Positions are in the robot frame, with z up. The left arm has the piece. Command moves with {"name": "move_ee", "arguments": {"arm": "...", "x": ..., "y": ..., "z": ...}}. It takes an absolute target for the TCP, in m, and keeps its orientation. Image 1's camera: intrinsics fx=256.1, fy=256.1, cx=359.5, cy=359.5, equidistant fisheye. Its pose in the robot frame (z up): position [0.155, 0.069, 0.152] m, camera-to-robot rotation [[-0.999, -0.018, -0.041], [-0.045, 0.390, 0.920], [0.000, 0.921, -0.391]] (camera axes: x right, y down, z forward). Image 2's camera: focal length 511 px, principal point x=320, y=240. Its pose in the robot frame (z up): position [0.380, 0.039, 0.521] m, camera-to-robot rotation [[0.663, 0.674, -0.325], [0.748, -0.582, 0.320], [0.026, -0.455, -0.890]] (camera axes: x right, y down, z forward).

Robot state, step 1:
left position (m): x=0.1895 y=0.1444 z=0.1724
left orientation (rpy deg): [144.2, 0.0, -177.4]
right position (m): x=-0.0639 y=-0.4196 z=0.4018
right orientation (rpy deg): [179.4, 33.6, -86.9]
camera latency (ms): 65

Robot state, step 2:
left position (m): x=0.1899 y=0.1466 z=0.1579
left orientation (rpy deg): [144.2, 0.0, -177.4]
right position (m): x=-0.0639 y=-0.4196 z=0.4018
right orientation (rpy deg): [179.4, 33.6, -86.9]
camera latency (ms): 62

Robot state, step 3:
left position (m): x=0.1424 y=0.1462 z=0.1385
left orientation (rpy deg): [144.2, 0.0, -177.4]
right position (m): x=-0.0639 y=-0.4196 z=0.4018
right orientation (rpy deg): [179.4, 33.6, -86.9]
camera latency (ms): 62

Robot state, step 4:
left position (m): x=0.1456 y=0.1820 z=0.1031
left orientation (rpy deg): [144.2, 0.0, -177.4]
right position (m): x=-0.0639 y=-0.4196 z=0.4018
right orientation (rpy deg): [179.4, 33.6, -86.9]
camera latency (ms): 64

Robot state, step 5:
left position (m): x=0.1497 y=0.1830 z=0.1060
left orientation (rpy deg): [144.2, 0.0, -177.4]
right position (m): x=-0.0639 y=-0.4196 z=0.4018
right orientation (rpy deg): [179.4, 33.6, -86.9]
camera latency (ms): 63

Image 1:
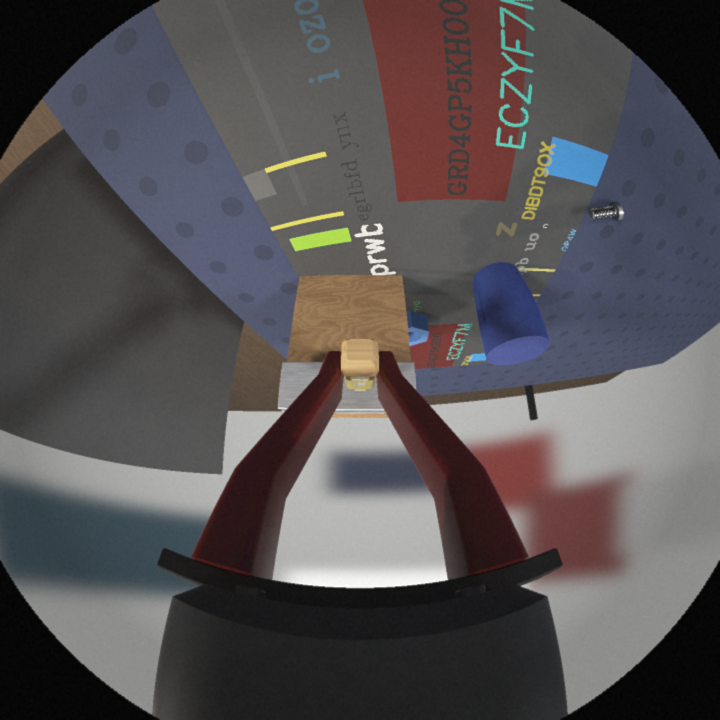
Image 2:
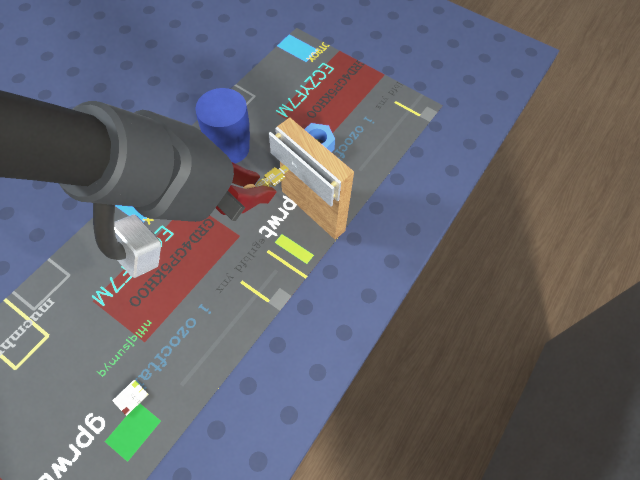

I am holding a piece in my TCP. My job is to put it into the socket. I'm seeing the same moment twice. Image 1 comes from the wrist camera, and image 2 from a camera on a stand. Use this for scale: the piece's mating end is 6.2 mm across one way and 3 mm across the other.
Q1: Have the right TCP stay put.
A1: {"name": "move_ee", "arguments": {"arm": "right", "x": -0.0639, "y": -0.4196, "z": 0.4018}}
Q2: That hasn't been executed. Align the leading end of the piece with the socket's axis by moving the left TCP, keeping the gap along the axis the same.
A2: {"name": "move_ee", "arguments": {"arm": "left", "x": 0.1499, "y": 0.1830, "z": 0.1020}}
